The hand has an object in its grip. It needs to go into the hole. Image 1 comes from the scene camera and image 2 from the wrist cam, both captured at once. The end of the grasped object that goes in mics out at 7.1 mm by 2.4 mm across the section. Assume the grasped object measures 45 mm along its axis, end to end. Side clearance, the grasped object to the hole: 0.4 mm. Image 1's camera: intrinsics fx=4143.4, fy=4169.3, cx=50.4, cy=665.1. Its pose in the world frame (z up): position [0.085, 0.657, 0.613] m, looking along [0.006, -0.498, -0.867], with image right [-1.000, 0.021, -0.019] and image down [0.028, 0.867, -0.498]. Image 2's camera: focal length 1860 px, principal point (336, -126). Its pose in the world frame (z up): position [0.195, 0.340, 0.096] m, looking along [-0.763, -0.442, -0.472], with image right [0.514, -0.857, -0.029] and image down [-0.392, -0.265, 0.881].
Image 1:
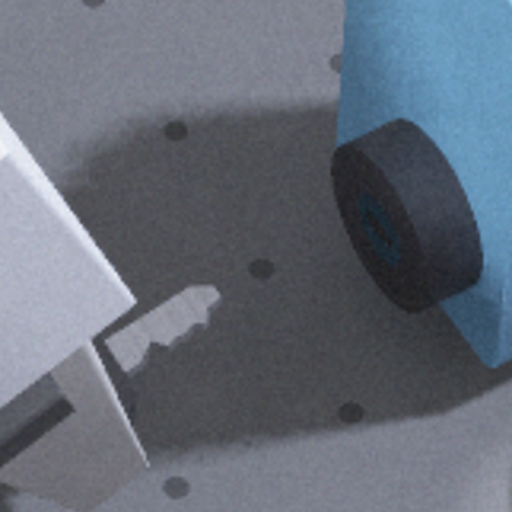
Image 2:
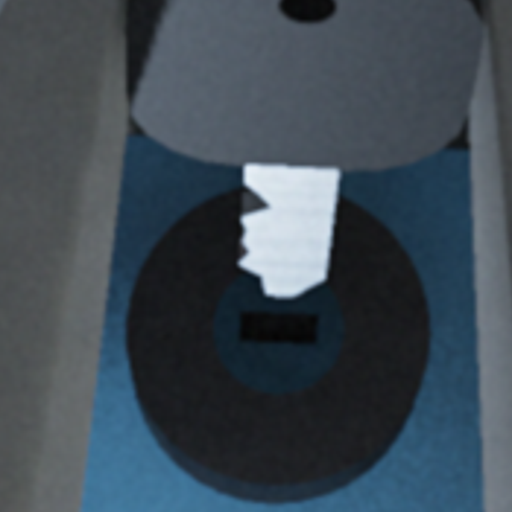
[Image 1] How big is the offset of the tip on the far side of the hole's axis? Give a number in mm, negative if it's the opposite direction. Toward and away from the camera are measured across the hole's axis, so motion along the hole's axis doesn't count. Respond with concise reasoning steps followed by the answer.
Image 1: tip at (219, 295), hole at (379, 229)
Image 2: tip at (279, 282), hole at (278, 327)
Let g be the gap along the axis, d the offset away from image 1's camera, and s the offset downward in image 1
s ≈ -1.9 mm
In image 1 it looks 28.1 mm out along the axis: 0.94 g + 0.34 d = 28.1
In image 2 it looks 3.8 mm out along the axis: 0.25 g + 0.85 d + 0.47 s = 3.8
Solving: g = 31.2 mm, d = -3.7 mm
Answer: -3.7
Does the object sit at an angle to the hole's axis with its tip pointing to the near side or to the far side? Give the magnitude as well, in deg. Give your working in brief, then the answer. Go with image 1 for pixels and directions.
If it were straight, the object would be seen about 72° from end-on
It's seen about 85° from end-on
Its back end leans 85 - 72 = 13° to the far side, so its tip points to the near side
Answer: Near side, 13°
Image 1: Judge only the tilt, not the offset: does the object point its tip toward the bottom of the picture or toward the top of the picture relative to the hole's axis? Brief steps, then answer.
Tip at (219, 295)
20 mm back along its center line: (116, 360)
If it were straight, that would be at (113, 346)
The difference has a component of 13.4 px toward the bottom of the picture
At about 6.15 px/mm, that's 13.4 / 6.15 = 2.2 mm
Its back end leans asin(2.2 / 20) = 6° that way, so its tip points toward the top of the picture
Answer: Up
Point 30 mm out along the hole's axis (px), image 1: (224, 304)
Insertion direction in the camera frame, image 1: [0.87, -0.44, 0.23]
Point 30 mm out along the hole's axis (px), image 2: (284, 239)
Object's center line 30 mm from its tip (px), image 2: (300, 71)
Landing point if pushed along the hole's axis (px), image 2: (274, 368)
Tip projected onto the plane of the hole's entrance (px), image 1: (381, 216)
